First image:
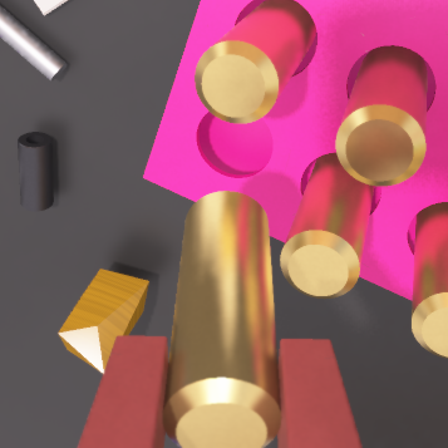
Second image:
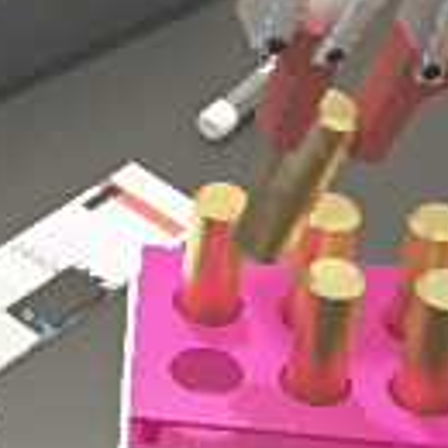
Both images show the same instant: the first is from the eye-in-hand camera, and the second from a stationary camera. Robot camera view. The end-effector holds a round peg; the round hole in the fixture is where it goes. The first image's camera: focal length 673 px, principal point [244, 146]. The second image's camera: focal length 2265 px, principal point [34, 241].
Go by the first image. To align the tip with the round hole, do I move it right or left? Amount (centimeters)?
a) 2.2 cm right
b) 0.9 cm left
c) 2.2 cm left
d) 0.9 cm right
b

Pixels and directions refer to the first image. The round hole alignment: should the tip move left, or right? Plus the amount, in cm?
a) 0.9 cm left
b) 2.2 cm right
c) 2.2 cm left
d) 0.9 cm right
a
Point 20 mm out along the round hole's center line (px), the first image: [210, 176]

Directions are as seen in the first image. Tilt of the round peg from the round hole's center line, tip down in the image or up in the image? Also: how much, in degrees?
5.9 degrees up

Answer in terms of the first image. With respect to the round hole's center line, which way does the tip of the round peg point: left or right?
Left
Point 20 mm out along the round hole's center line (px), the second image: [215, 311]
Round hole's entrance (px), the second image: [206, 371]
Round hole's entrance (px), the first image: [234, 142]
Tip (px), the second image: [256, 249]
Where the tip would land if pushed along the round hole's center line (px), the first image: [269, 144]
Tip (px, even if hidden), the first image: [227, 219]
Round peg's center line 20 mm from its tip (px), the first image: [225, 290]
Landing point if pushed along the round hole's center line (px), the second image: [238, 365]
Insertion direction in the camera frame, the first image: [0.25, -0.38, 0.89]
